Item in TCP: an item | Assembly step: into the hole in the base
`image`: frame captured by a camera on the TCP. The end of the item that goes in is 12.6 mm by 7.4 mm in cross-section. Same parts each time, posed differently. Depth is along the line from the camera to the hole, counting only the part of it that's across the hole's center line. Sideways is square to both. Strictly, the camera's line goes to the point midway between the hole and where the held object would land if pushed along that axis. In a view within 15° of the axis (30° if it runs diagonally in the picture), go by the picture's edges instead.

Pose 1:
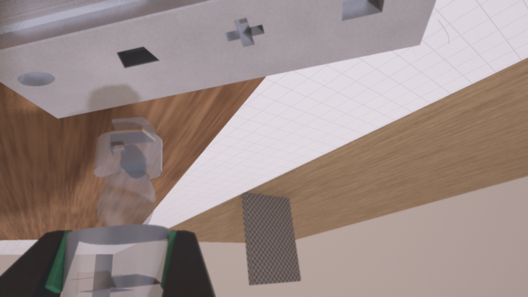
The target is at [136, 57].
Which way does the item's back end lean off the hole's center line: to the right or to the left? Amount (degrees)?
0 deg

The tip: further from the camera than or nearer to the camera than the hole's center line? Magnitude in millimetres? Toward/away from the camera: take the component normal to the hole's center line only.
2.3 mm nearer

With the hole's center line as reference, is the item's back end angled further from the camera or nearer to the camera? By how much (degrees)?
0 deg

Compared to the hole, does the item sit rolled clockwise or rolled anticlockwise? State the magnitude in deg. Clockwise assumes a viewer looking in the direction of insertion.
11 deg clockwise

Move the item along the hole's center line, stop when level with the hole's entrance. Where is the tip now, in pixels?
[135, 52]

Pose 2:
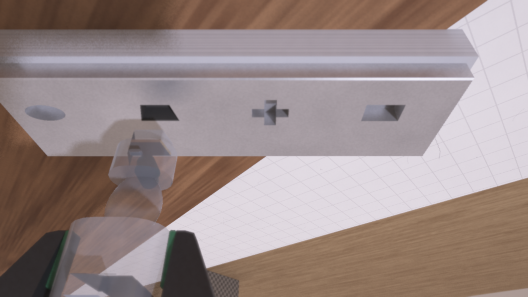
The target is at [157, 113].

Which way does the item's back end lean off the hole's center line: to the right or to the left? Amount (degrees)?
0 deg

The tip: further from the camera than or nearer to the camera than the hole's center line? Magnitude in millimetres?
0.0 mm

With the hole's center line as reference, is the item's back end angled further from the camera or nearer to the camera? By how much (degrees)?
0 deg

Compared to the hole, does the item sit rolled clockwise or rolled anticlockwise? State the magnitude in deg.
0 deg

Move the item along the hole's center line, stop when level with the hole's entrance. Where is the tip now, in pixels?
[157, 113]

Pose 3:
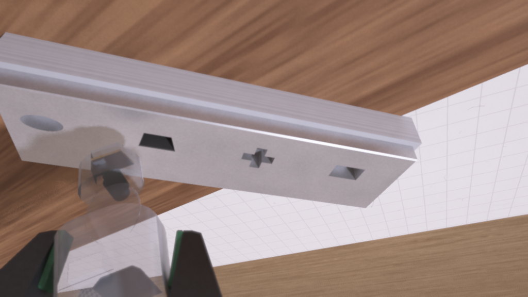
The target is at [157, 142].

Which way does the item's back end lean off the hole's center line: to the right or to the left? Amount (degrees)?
14 deg right

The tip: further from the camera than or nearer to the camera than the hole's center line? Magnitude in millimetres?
1.4 mm nearer

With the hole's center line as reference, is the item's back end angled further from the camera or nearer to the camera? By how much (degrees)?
16 deg nearer

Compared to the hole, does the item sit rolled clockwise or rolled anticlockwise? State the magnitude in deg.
22 deg anticlockwise

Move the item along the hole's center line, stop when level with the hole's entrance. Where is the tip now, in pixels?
[118, 129]

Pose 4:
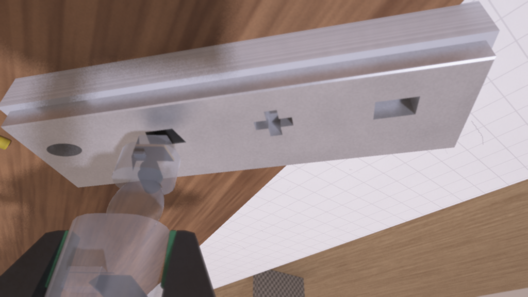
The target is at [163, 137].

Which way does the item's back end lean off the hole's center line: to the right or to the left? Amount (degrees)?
3 deg left

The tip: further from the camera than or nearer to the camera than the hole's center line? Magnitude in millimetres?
2.8 mm nearer

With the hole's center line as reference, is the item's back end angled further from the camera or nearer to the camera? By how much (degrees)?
4 deg nearer

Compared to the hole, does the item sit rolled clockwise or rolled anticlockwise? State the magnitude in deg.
11 deg clockwise

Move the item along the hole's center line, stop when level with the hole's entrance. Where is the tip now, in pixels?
[158, 131]

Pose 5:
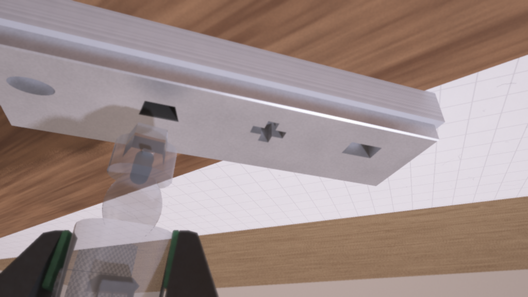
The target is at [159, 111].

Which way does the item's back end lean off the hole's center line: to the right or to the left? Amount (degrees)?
0 deg

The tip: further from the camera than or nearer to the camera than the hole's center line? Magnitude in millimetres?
1.0 mm nearer

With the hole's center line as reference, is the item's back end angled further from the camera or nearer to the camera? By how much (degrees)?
0 deg

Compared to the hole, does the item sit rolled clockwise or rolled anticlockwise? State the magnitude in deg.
9 deg clockwise

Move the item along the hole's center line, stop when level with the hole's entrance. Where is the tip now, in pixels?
[156, 108]

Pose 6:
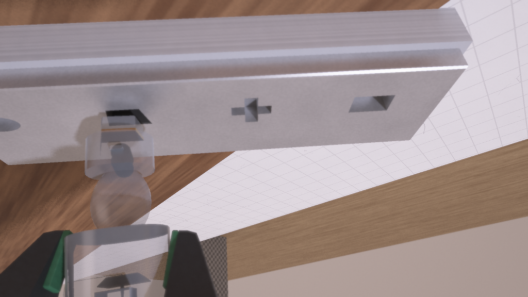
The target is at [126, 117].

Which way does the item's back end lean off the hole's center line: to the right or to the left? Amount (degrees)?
8 deg right

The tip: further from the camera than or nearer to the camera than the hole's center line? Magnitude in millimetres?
0.8 mm nearer

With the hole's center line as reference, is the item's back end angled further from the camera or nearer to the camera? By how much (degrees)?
5 deg further

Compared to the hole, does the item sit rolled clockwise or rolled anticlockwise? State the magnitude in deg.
11 deg clockwise

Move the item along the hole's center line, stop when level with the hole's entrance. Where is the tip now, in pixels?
[121, 115]

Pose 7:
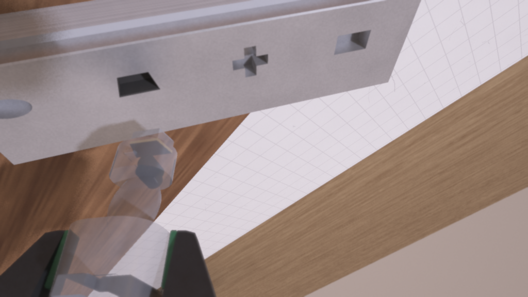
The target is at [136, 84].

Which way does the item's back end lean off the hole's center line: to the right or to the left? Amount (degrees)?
16 deg left

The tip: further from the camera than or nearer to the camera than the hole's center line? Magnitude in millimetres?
9.5 mm further

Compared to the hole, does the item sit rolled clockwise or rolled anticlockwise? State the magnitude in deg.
12 deg anticlockwise

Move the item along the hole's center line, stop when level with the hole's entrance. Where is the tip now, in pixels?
[147, 104]

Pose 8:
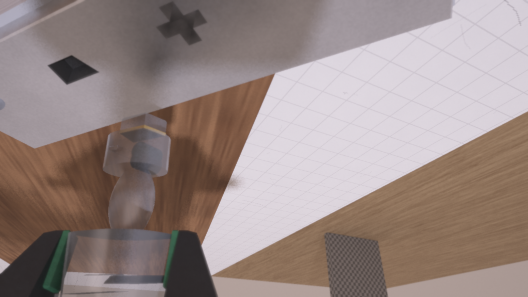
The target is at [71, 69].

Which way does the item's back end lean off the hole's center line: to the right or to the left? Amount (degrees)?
6 deg right

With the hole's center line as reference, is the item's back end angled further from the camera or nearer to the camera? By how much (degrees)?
9 deg further

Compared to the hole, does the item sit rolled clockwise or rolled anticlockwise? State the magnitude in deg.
0 deg

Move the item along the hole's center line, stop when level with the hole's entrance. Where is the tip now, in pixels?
[148, 92]
